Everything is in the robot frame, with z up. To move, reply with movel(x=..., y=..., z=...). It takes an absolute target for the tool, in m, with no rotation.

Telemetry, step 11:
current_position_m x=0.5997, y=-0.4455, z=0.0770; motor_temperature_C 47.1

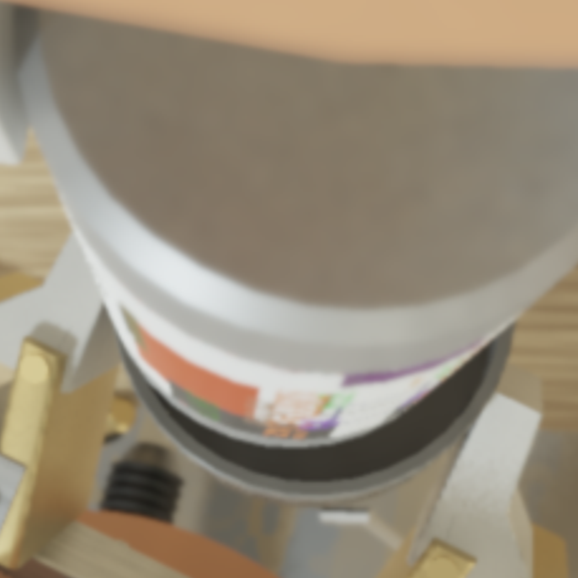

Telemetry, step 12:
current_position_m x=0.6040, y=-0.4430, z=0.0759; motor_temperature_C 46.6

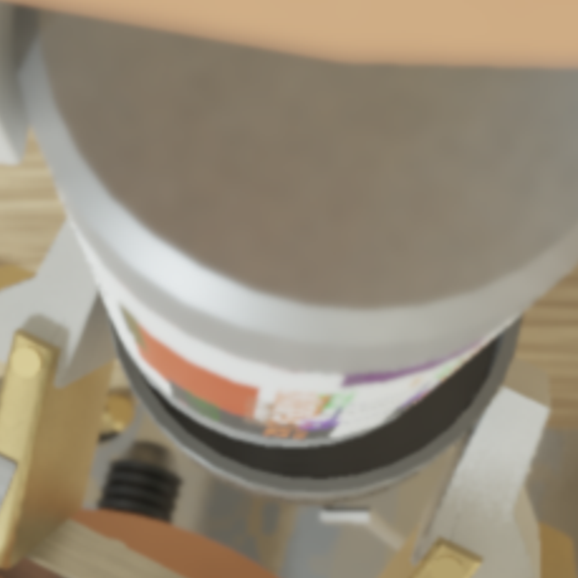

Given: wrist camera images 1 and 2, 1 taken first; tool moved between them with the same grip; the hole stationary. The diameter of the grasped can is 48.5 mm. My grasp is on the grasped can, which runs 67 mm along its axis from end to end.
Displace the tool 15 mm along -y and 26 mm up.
movel(x=0.6040, y=-0.4580, z=0.1019)
